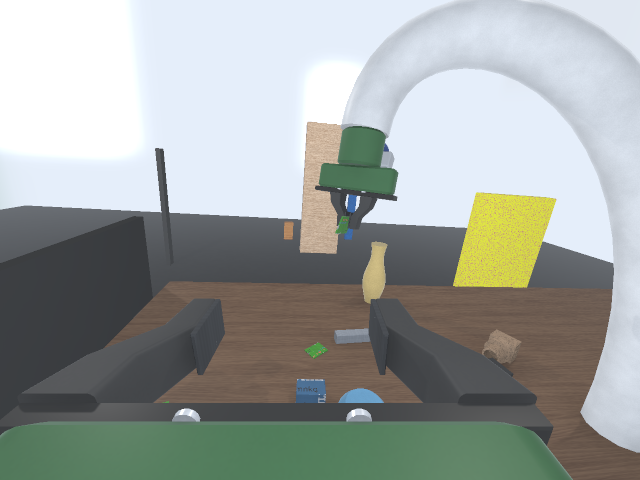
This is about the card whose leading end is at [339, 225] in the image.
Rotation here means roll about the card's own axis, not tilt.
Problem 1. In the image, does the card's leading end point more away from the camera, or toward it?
Toward
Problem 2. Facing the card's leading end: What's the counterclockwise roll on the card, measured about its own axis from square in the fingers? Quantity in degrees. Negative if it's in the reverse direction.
-13.8
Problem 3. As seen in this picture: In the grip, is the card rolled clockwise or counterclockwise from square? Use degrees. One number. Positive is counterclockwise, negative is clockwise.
-13.8
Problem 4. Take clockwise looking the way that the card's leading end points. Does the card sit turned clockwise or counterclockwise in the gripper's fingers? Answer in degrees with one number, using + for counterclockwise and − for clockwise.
13.8
